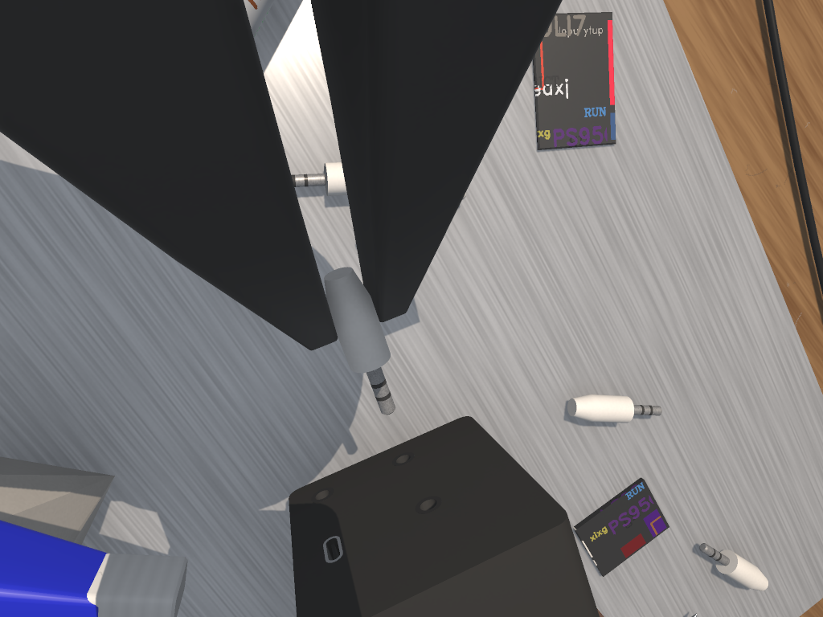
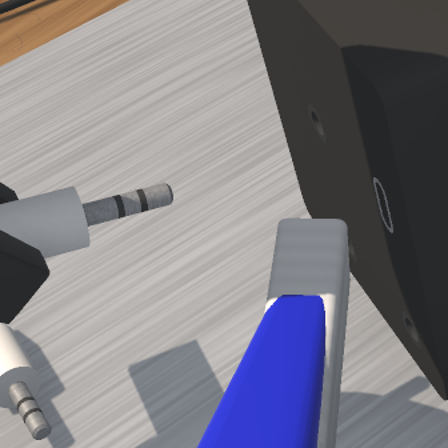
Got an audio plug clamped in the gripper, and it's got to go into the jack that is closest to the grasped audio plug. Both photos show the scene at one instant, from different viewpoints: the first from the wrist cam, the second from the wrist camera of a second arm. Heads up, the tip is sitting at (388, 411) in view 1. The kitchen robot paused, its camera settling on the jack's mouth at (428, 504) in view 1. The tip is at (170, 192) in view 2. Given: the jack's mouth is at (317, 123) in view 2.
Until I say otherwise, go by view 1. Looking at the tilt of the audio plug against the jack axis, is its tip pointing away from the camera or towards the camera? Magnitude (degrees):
12 degrees away
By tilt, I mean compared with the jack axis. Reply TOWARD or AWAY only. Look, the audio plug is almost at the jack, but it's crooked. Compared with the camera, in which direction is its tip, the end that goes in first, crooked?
AWAY
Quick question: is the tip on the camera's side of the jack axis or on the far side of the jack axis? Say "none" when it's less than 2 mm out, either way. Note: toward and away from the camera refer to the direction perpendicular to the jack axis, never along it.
none
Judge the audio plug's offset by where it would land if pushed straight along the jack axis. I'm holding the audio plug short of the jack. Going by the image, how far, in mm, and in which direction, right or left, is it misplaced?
0.9 mm, left
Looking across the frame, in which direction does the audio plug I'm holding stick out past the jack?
To the left.
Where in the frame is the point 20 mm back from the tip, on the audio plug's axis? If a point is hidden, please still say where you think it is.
(361, 337)
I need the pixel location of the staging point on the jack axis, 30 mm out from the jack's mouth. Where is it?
(386, 393)
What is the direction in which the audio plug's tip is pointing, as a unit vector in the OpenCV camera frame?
[0.28, 0.87, 0.42]
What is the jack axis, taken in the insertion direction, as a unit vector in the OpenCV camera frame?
[0.32, 0.92, 0.23]
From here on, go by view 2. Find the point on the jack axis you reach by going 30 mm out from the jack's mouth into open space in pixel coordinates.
(141, 199)
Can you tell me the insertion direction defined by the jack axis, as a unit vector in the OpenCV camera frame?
[0.87, -0.40, 0.28]
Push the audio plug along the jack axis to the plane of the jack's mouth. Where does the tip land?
(320, 127)
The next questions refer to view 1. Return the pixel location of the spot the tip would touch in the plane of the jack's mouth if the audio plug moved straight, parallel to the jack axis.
(424, 505)
